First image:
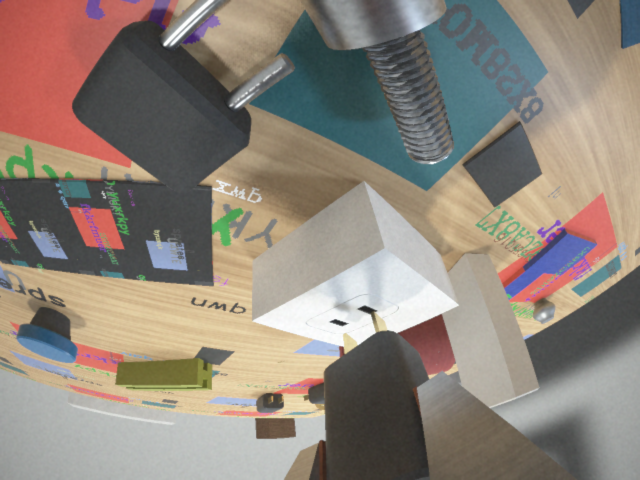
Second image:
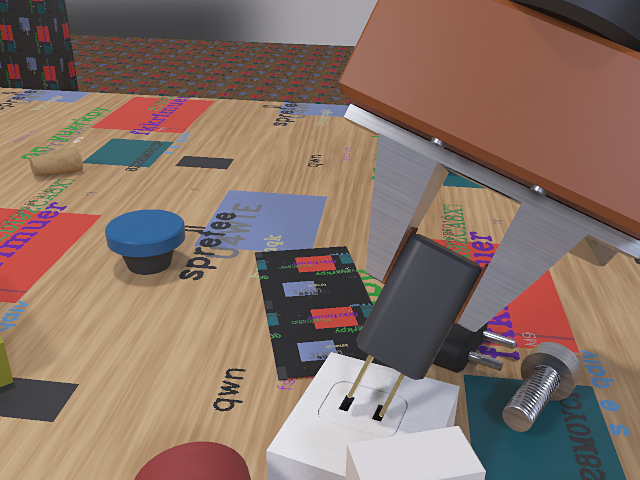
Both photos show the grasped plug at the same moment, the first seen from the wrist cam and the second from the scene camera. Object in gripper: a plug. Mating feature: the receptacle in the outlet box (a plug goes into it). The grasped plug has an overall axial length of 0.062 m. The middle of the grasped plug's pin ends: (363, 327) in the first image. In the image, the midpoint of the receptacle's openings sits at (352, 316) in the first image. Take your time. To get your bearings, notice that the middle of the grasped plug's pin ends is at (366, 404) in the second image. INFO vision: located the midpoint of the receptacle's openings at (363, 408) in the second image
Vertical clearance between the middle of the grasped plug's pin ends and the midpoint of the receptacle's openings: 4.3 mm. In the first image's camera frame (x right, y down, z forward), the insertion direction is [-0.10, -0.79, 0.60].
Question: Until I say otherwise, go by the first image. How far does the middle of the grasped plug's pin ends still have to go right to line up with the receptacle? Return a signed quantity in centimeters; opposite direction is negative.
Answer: -0.30

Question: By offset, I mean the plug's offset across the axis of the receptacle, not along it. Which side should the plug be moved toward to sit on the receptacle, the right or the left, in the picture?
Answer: left

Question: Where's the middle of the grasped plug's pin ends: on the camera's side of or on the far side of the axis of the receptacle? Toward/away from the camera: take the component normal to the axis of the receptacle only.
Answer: far side

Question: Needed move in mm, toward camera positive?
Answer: 1.3 mm

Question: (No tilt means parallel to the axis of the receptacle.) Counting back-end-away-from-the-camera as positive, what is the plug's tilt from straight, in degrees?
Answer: -31 degrees

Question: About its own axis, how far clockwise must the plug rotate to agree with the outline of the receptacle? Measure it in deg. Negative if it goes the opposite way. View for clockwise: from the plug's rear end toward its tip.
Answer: 0
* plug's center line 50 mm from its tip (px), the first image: (389, 455)
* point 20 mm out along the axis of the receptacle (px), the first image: (362, 371)
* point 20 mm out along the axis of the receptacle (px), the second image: (365, 363)
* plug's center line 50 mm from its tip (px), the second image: (431, 281)
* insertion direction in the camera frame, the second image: [-0.02, 0.89, 0.45]
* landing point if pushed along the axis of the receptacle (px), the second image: (365, 414)
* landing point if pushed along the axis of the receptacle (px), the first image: (361, 316)
